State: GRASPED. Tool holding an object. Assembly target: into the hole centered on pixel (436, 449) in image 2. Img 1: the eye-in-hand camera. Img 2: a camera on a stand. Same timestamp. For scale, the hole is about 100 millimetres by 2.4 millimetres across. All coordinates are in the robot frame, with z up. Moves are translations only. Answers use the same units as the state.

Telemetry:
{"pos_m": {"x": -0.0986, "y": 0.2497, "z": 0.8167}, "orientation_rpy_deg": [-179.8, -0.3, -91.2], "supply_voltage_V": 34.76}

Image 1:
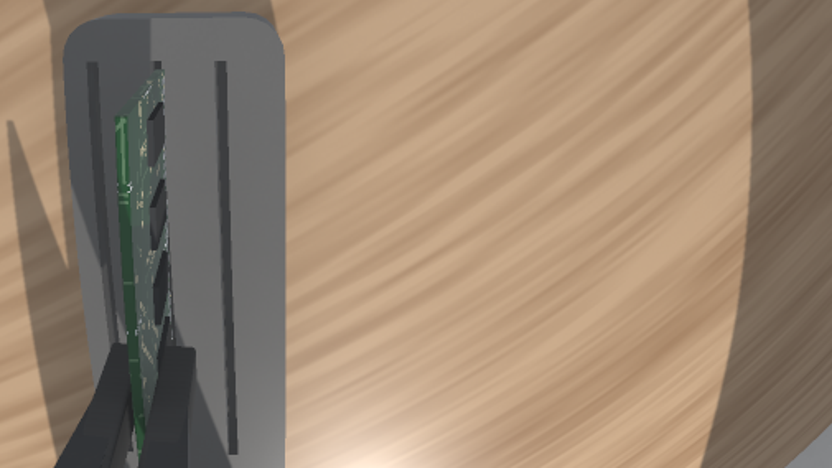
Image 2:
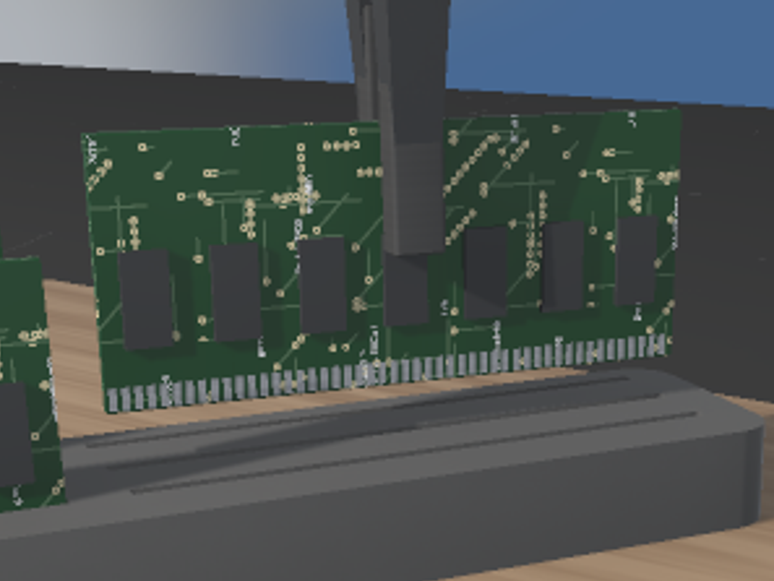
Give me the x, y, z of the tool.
{"x": -0.0986, "y": 0.2497, "z": 0.8167}
